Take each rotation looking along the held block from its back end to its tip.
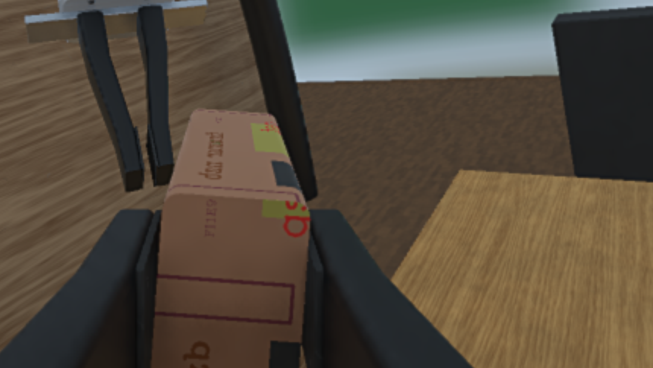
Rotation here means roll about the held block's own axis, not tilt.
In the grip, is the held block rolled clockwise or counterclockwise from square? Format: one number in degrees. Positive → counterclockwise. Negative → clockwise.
-4.1

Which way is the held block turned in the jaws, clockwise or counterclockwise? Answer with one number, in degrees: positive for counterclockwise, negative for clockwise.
-4.1
